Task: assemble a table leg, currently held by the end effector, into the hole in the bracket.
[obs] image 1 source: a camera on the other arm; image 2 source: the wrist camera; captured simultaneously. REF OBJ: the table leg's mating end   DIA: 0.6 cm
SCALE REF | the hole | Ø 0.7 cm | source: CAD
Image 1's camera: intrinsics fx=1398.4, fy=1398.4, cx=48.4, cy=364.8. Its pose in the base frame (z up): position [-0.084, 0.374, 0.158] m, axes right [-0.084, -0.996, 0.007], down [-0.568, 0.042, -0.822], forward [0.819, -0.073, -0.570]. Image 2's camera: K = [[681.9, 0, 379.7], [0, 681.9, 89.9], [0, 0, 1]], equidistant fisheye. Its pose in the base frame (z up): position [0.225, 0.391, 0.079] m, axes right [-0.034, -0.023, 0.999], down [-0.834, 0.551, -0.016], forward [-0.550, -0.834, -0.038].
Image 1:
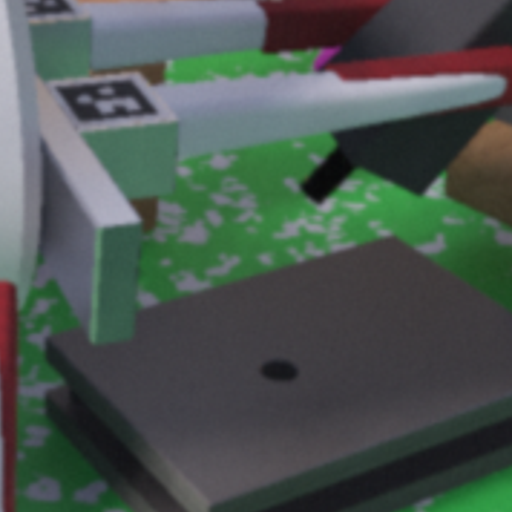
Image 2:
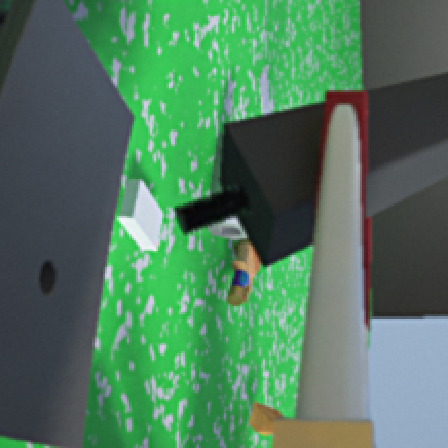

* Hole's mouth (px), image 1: (279, 369)
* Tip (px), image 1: (310, 194)
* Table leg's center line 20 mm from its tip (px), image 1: (386, 114)
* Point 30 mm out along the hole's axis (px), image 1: (296, 230)
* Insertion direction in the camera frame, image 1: [-0.01, 0.82, 0.57]
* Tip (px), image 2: (179, 221)
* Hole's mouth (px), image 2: (48, 278)
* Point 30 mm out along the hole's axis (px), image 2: (186, 288)
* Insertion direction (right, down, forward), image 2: [-1.00, 0.02, 0.04]
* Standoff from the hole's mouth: 30.3 mm
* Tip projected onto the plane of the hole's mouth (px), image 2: (37, 215)
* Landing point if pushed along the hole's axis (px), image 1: (292, 332)

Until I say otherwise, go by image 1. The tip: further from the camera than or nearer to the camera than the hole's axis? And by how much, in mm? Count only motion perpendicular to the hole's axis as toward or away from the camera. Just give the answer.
13.5 mm further

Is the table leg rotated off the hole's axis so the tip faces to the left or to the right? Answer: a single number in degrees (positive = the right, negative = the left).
-35

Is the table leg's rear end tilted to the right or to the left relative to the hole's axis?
Right

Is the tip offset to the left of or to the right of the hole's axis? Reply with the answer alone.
Right
